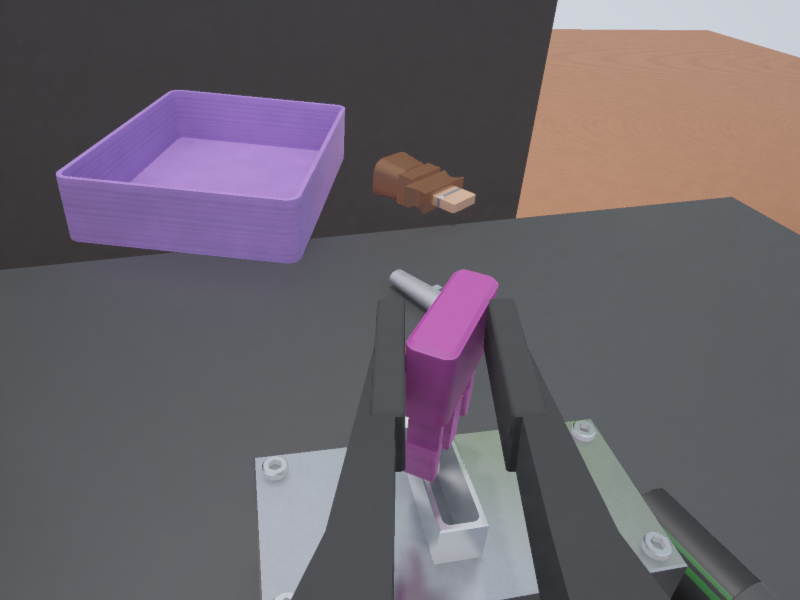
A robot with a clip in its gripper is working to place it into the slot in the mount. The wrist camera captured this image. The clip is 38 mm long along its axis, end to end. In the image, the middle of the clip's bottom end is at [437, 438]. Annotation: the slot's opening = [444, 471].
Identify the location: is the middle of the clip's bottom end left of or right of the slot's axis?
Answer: left
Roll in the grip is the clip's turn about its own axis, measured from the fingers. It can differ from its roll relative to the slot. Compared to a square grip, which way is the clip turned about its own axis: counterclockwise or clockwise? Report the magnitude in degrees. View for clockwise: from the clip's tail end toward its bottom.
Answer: clockwise, 22.4°
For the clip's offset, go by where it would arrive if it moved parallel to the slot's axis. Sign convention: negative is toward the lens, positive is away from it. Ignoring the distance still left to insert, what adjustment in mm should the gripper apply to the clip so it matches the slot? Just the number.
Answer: -0.7
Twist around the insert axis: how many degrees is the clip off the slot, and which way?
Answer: 35.6°, clockwise
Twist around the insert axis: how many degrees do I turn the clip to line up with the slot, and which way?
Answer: 35.6°, counterclockwise
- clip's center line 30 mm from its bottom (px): [452, 337]
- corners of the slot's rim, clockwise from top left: [412, 429], [444, 425], [481, 520], [444, 526]
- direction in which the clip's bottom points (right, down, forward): [-0.07, 0.83, 0.55]
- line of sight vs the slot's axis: 42.0°
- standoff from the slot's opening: 10.0 mm
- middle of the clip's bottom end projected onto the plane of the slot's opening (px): [432, 467]
